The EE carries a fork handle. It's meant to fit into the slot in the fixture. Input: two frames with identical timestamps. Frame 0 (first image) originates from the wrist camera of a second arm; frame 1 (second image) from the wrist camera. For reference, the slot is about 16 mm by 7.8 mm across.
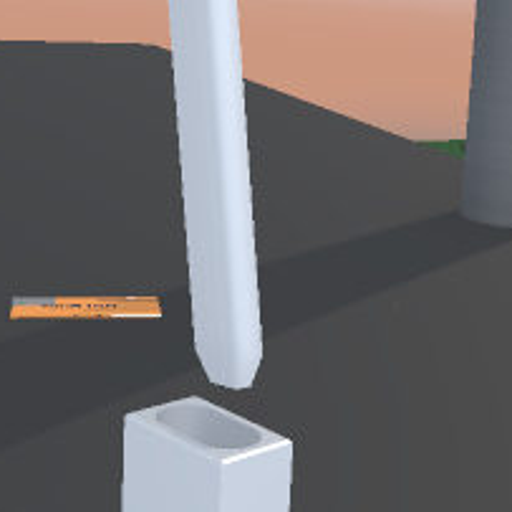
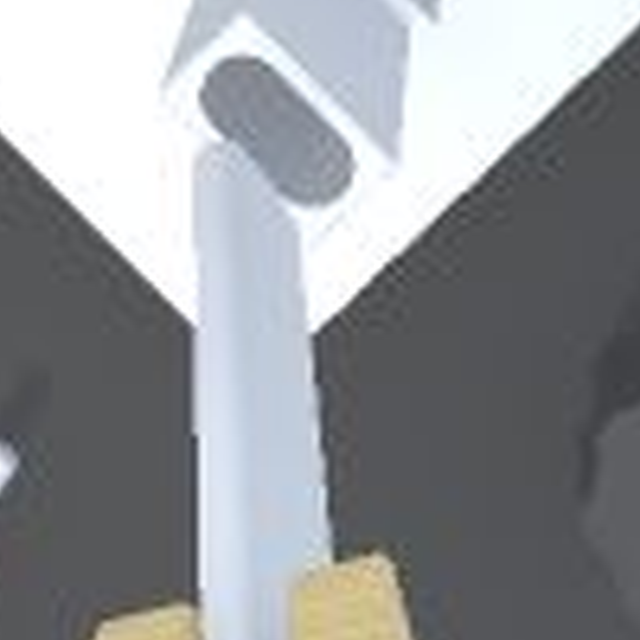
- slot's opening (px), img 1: (207, 426)
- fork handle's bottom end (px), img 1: (230, 383)
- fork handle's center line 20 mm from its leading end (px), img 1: (218, 222)
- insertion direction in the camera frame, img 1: [-0.09, 0.97, 0.23]
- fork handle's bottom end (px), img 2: (244, 173)
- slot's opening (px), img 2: (277, 131)
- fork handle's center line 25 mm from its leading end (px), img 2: (254, 347)
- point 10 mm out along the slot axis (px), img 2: (266, 177)
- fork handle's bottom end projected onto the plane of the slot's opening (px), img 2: (250, 150)
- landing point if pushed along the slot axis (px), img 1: (229, 421)
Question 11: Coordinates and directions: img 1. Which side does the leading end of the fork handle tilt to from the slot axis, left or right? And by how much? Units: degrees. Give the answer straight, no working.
6° right
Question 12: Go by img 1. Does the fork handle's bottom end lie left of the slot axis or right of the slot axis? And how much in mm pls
2.5 mm right
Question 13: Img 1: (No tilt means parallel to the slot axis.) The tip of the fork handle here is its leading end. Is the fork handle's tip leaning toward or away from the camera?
It's leaning toward the camera.
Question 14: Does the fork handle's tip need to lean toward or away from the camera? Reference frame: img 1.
It needs to lean away from the camera.
